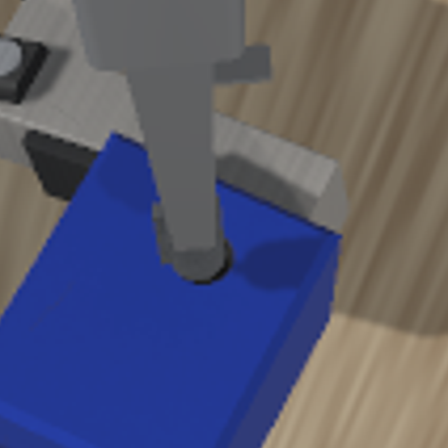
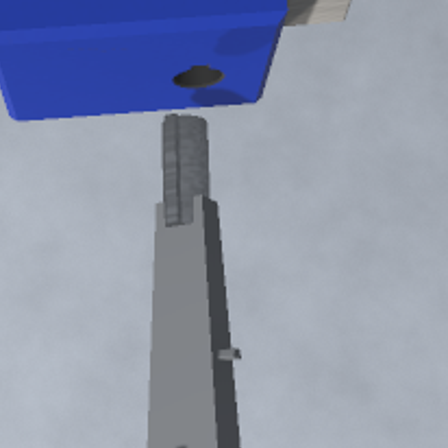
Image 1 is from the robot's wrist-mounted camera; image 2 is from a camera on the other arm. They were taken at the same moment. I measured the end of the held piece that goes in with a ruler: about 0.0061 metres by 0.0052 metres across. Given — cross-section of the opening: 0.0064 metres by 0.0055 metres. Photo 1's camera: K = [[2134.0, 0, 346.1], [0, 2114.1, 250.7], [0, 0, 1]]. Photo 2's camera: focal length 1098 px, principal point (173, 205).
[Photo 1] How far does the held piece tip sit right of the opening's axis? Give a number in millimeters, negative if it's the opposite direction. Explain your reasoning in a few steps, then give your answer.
Tip at (197, 255), opening at (202, 256)
Gap along the axis ≈ 5.0 mm
Pushed straight in, it lands at (197, 275)
Its miss has a component of 5.3 px left
Scale that way ≈ 10.45 px/mm
Offset = 5.3 / 10.45 = 0.5 mm
Final answer: -0.5

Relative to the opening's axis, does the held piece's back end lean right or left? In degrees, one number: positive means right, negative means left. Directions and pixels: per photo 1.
-2

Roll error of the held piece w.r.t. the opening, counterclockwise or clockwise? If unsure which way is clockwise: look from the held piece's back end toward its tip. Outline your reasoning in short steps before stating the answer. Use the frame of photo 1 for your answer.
Across its tip, its midline runs from (165, 258) to (229, 252)
Matched to the opening, that would run from (168, 242) to (226, 268)
So it's rolled about 32° counterclockwise
Final answer: counterclockwise

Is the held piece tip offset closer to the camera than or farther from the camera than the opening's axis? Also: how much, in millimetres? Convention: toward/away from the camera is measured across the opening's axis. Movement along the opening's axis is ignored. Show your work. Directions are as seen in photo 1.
Photo 1: tip at (197, 255), opening at (202, 256)
Photo 2: tip at (184, 122), opening at (198, 78)
Let g be the gap along the axis, d the offset away from photo 1's camera, and s the offset to the right in photo 1
s ≈ -0.5 mm
In photo 1 it looks 0.1 mm out along the axis: 0.4 g + 0.92 d = 0.1
In photo 2 it looks 4.8 mm out along the axis: 0.93 g - 0.14 d + 0.33 s = 4.8
Solving: g = 5.0 mm, d = -2.1 mm
Final answer: closer, 2.1 mm

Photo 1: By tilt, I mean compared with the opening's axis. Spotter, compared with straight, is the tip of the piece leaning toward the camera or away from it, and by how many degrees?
Away from the camera, 3°

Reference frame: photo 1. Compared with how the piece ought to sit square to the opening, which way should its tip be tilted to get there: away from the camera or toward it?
Toward it
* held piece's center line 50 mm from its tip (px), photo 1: (165, 17)
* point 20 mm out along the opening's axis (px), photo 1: (202, 166)
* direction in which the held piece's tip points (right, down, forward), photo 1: [-0.02, 0.35, 0.94]
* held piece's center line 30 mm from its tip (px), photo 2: (192, 390)
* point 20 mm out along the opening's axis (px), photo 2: (216, 249)
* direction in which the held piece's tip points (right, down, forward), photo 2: [-0.02, -0.96, 0.27]
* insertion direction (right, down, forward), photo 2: [-0.09, -0.96, 0.26]
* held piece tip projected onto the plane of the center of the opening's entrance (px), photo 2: (180, 81)

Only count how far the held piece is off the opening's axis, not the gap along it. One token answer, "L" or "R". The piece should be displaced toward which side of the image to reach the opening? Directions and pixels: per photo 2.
R
